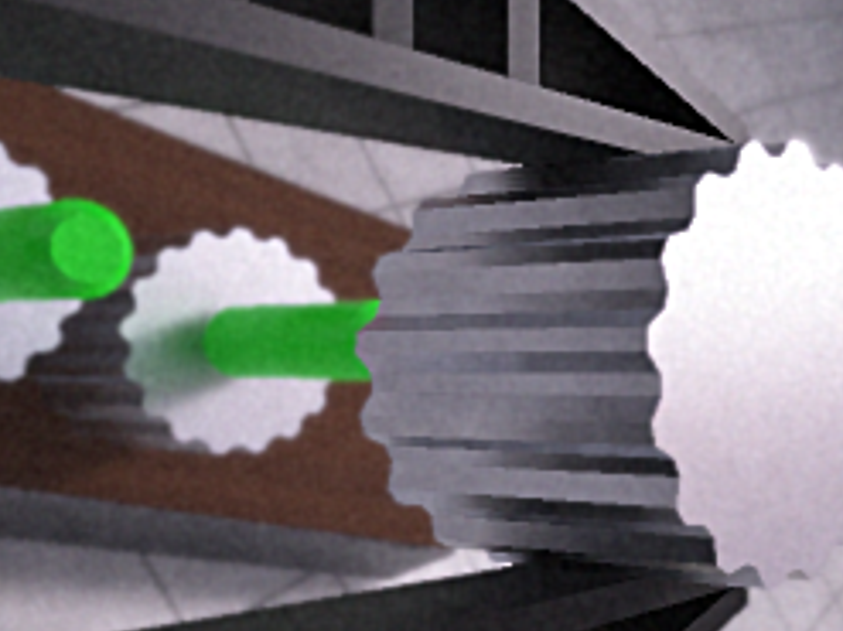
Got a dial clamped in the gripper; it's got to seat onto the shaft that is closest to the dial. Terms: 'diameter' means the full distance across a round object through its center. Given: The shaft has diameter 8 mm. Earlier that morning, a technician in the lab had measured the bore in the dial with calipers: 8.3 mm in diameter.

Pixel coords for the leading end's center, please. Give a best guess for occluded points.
[526, 365]
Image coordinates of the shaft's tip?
[87, 249]
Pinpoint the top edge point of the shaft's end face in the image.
[84, 215]
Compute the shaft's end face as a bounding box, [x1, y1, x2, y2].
[50, 215, 122, 282]
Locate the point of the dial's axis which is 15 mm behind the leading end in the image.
[720, 365]
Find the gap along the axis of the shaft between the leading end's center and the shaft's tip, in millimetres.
46.7
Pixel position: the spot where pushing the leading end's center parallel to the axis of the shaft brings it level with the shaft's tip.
[116, 362]
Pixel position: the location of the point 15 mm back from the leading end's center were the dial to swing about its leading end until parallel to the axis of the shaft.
[715, 366]
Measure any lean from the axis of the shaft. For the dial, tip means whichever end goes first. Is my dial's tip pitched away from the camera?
No.
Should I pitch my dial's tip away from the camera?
Yes.
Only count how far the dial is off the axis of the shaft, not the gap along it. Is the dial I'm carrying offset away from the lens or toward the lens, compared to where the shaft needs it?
It's offset away from the lens.
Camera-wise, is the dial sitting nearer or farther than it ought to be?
farther
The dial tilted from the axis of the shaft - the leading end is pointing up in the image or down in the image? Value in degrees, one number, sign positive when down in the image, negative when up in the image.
0
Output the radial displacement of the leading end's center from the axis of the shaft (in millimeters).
9.2
